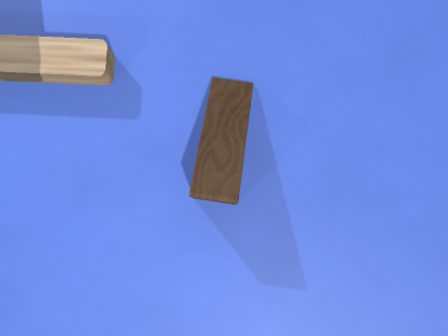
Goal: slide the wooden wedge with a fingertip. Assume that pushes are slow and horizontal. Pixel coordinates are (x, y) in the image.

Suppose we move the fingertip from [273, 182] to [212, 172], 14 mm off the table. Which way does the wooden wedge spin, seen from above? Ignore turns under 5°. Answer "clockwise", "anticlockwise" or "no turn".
clockwise
